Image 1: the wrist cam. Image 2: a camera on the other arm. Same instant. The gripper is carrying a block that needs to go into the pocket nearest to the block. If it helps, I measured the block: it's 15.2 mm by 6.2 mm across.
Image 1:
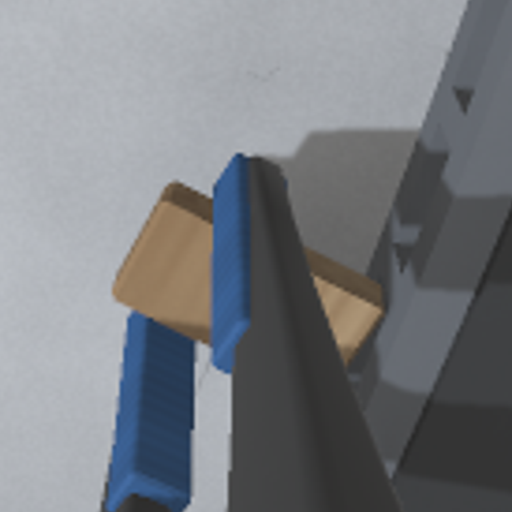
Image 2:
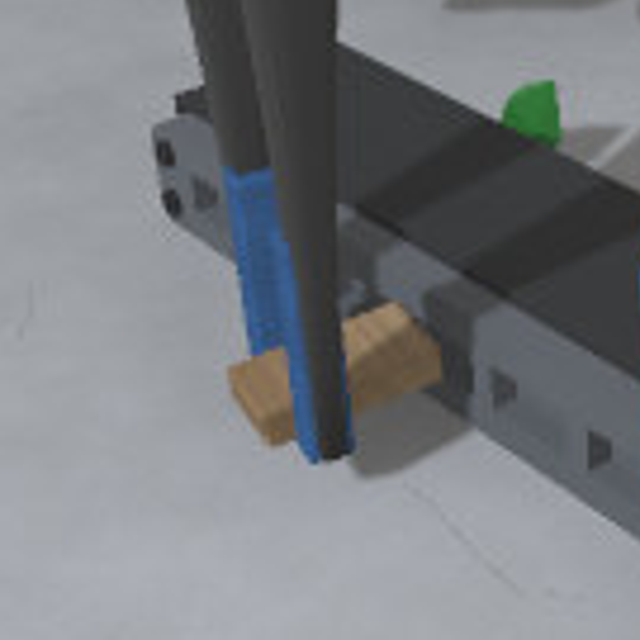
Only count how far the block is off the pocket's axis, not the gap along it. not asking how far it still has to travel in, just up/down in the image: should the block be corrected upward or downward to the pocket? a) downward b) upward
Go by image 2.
a

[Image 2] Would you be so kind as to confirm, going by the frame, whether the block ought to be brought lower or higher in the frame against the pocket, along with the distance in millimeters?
Lower, 3.2 mm

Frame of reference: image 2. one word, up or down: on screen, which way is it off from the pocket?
up

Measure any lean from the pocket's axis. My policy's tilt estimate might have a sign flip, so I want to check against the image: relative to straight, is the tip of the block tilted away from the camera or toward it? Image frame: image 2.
The tip is tilted toward the camera.
